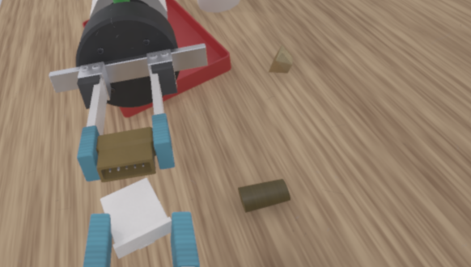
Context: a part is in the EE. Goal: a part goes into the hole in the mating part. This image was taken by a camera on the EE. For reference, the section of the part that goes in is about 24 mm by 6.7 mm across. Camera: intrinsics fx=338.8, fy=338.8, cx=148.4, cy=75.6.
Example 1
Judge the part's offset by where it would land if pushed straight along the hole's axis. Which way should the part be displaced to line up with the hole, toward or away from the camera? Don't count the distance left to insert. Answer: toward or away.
toward
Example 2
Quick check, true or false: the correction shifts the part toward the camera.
True
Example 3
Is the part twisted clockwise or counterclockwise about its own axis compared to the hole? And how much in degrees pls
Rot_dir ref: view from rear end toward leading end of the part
counterclockwise, 1 degree
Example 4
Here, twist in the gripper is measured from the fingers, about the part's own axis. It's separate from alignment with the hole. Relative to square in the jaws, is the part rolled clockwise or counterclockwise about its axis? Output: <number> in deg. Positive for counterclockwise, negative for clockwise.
13
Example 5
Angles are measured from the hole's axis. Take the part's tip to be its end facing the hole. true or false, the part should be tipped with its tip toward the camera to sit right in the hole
true
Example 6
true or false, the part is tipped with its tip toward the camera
false
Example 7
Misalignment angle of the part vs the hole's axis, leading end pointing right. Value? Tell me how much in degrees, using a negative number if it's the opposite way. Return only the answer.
-19
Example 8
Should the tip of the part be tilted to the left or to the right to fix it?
The tip should be tilted to the right.
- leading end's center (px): [125, 192]
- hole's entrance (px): [126, 171]
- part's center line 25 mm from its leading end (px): [143, 235]
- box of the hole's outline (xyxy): [100, 161, 152, 179]
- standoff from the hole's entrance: 8.2 mm
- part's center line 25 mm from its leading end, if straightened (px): [124, 240]
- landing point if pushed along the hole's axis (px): [125, 178]
